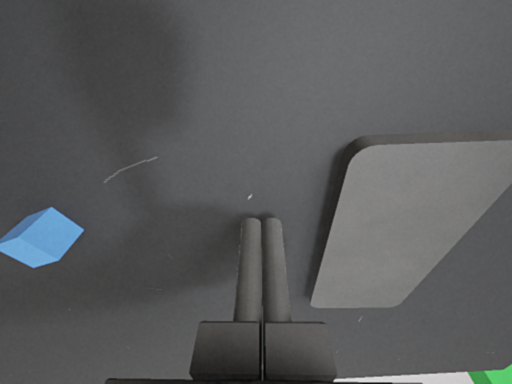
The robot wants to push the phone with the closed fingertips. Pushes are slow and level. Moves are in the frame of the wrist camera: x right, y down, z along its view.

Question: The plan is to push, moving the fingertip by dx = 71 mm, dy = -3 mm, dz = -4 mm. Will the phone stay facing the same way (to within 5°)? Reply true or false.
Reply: false

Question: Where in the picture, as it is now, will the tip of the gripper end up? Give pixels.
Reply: [387, 224]

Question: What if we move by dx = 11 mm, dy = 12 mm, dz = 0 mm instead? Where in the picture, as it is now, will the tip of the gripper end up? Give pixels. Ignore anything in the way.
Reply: [280, 248]
